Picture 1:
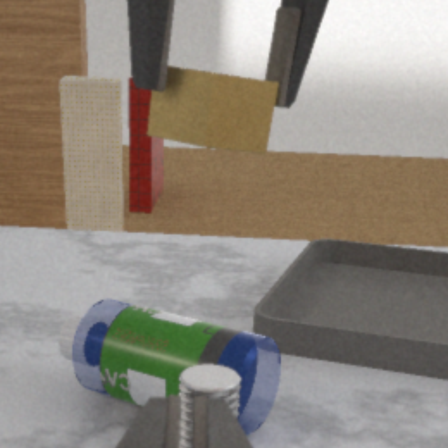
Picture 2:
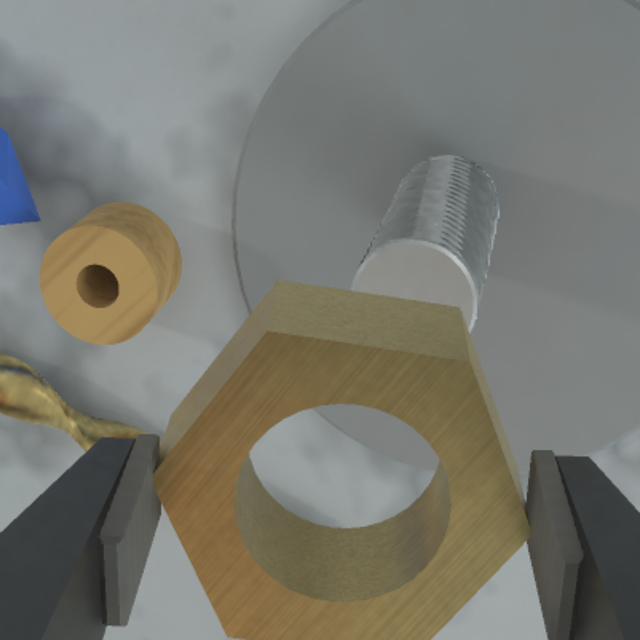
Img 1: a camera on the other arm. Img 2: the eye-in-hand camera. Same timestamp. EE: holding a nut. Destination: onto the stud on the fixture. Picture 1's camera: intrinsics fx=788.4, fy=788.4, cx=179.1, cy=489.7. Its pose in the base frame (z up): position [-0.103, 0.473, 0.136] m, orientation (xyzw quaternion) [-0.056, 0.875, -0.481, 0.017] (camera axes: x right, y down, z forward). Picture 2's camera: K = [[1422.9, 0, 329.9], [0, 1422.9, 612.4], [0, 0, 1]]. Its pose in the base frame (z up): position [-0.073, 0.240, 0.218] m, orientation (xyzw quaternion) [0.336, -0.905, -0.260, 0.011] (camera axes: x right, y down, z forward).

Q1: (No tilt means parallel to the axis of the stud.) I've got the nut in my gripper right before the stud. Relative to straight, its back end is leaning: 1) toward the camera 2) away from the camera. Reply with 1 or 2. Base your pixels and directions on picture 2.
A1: 1
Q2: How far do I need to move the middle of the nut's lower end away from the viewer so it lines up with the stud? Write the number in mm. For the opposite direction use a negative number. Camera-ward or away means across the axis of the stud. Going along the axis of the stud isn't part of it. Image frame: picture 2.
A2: 4.3
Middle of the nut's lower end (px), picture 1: (209, 142)
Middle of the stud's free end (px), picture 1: (210, 376)
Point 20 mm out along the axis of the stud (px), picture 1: (213, 299)
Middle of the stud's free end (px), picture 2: (412, 305)
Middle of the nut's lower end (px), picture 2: (345, 439)
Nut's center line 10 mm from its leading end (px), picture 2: (343, 487)
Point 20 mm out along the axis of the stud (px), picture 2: (392, 359)
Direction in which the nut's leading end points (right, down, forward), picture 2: [0.02, -0.48, 0.88]
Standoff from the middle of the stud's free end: 54.3 mm
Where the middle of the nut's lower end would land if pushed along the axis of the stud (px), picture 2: (412, 267)
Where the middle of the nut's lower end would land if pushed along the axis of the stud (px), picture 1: (200, 369)
